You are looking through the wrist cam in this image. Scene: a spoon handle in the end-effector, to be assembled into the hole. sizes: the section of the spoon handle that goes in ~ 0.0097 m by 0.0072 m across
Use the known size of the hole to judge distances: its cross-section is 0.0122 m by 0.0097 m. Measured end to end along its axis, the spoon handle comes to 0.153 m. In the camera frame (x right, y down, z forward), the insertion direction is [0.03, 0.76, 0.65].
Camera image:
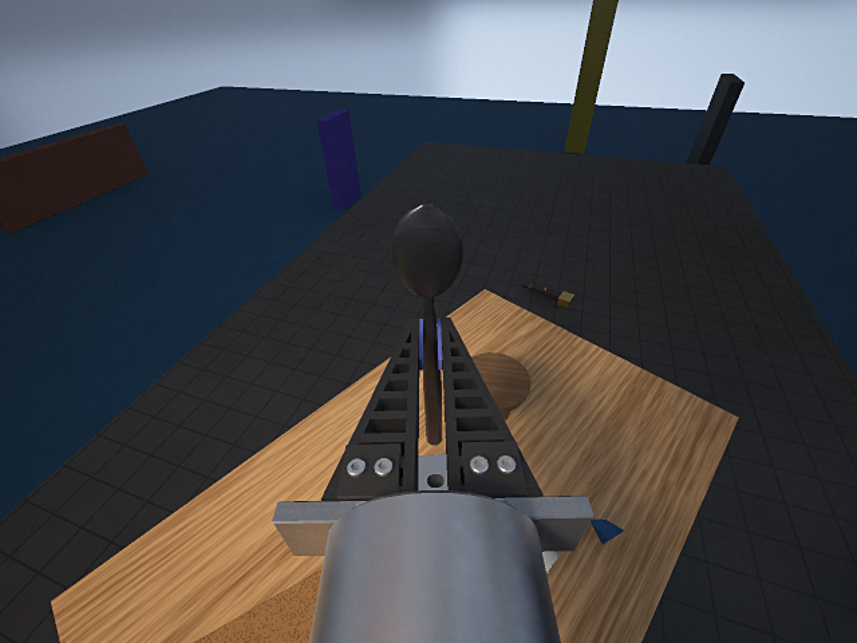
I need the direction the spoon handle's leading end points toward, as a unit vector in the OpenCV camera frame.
[0.03, 0.77, 0.64]

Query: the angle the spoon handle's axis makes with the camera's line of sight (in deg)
32

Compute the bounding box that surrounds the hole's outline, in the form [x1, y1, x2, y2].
[427, 474, 444, 487]

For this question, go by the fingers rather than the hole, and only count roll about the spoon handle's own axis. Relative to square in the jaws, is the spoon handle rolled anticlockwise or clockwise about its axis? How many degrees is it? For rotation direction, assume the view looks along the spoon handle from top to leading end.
0°

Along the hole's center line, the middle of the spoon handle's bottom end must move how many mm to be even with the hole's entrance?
52.0 mm

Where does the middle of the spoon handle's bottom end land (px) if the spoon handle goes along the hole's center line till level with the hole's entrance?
(435, 483)

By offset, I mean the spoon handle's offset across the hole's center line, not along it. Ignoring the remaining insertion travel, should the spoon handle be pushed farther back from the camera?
Yes.

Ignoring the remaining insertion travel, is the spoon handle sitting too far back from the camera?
No.

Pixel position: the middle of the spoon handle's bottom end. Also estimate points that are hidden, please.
(434, 442)

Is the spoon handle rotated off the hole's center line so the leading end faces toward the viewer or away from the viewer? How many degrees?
1° toward

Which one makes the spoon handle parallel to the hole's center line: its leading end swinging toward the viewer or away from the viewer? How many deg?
1° away
